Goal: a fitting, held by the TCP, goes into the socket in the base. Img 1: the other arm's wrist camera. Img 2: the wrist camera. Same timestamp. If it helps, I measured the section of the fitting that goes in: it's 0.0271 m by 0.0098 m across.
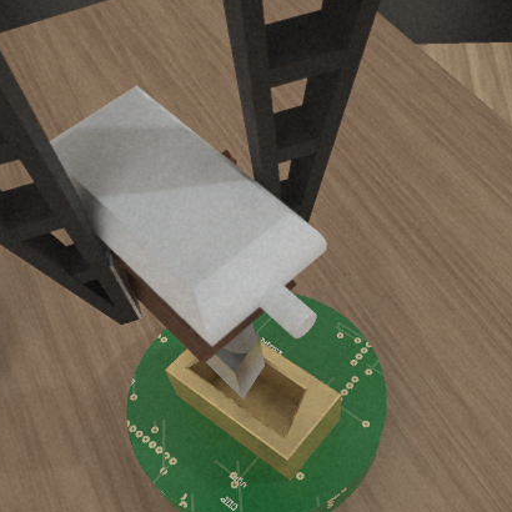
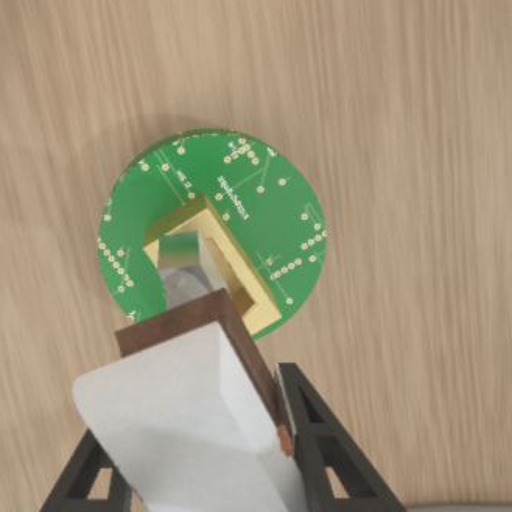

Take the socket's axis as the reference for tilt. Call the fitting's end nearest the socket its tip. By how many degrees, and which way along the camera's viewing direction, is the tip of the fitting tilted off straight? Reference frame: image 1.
6° away from the camera
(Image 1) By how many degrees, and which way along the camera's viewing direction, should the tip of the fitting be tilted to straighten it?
6° toward the camera
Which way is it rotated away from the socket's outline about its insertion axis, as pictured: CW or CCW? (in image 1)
CW
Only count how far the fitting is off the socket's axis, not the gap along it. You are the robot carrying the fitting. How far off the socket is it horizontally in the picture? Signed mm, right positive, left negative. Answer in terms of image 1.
-5.3 mm
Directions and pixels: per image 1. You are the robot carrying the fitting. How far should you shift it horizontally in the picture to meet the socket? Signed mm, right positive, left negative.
+5.3 mm
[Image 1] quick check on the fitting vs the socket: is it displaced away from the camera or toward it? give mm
away from the camera, 7.6 mm
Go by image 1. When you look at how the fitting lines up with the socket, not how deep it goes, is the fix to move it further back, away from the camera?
No
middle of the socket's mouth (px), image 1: (251, 381)
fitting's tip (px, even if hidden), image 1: (221, 351)
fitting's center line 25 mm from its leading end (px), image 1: (204, 300)
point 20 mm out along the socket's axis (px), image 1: (241, 337)
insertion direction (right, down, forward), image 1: [0.03, 0.51, 0.86]
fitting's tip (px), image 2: (198, 267)
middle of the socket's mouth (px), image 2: (214, 284)
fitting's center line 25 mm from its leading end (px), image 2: (202, 331)
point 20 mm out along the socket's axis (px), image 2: (222, 326)
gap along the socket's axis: 4.8 mm
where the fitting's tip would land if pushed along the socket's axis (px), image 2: (196, 259)
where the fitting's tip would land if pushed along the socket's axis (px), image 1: (224, 361)
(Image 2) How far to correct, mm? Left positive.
-3.6 mm
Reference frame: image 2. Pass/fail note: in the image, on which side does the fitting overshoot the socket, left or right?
Left
